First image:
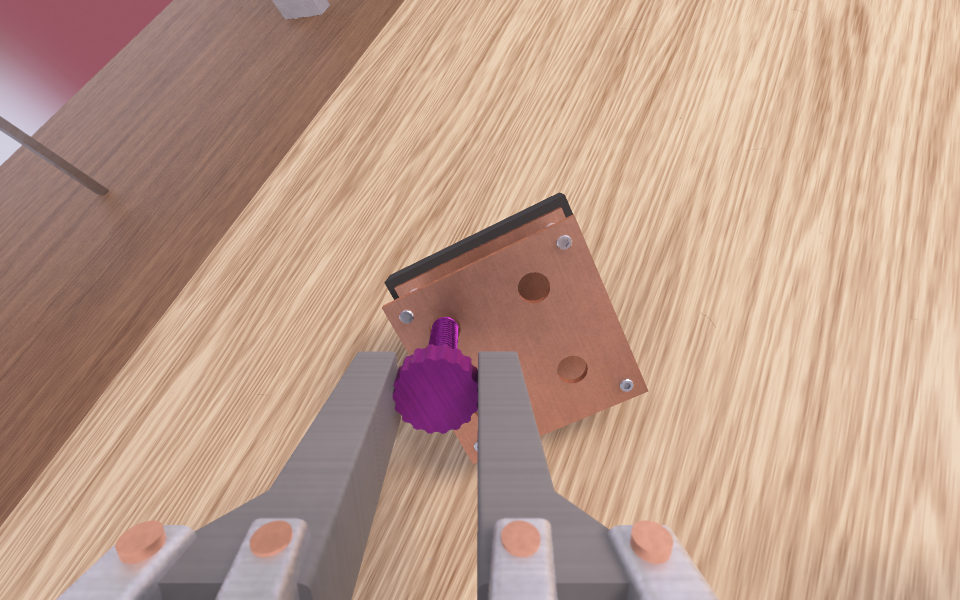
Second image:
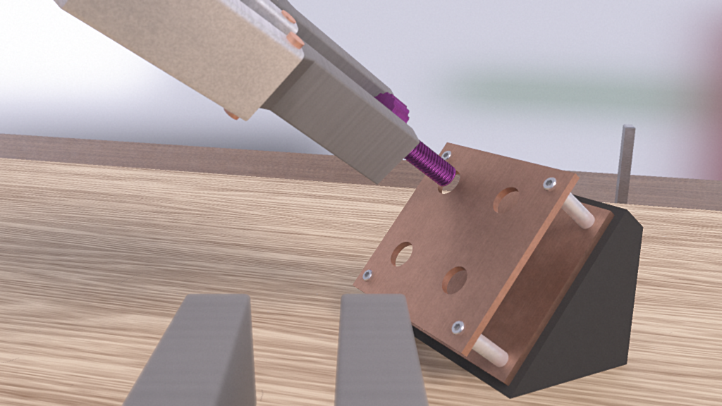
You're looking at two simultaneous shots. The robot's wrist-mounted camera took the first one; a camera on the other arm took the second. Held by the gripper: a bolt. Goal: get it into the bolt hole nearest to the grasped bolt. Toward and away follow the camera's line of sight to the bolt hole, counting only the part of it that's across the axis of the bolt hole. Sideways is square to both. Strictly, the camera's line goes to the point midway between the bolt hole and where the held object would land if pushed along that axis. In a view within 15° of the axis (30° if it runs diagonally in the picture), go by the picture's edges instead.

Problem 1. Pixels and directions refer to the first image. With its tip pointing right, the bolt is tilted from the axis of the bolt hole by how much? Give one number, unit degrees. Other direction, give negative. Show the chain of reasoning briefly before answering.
Tip at [445, 328]
30 mm back along its center line: [438, 382]
If it were straight, that would be at [436, 376]
The difference has a component of 3.3 px right
At about 4.37 px/mm, that's 3.3 / 4.37 = 0.8 mm
Its back end leans asin(0.8 / 30) = 2° that way, so its tip points left
So: -2

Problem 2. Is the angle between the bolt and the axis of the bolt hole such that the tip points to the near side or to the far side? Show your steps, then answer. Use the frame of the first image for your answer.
If it were straight, the bolt would be seen about 22° from end-on
It's seen about 24° from end-on
Its back end leans 24 - 22 = 2° to the far side, so its tip points to the near side
So: Near side

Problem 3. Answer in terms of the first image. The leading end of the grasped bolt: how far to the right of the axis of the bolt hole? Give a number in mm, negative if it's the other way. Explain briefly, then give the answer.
Tip at [445, 328], bolt hole at [445, 329]
Gap along the axis ≈ 2.2 mm
Pushed straight in, it lands at [445, 325]
Its miss has a component of 0.2 px right
Scale that way ≈ 3.37 px/mm
Offset = 0.2 / 3.37 = 0.1 mm
So: 0.1

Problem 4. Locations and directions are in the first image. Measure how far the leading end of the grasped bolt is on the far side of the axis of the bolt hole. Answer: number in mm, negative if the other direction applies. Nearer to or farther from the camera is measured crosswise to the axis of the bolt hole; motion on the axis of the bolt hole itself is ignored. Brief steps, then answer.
The first image: tip at [445, 328], bolt hole at [445, 329]
The second image: tip at [447, 176], bolt hole at [448, 181]
Let g be the gap along the axis, d the offset away from the first image's camera, and s the offset to the right in the first image
s ≈ 0.1 mm
In the first image it looks -0.1 mm out along the axis: 0.37 g + 0.93 d = -0.1
In the second image it looks 1.5 mm out along the axis: 0.81 g + 0.23 d - 0.54 s = 1.5
Solving: g = 2.2 mm, d = -1.0 mm
So: -1.0
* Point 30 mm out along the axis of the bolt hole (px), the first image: [435, 375]
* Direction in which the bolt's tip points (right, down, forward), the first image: [-0.02, -0.35, 0.94]
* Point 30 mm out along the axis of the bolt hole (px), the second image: [391, 130]
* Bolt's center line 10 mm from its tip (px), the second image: [427, 161]
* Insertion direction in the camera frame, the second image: [0.66, 0.52, 0.54]
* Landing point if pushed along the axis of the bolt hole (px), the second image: [451, 180]
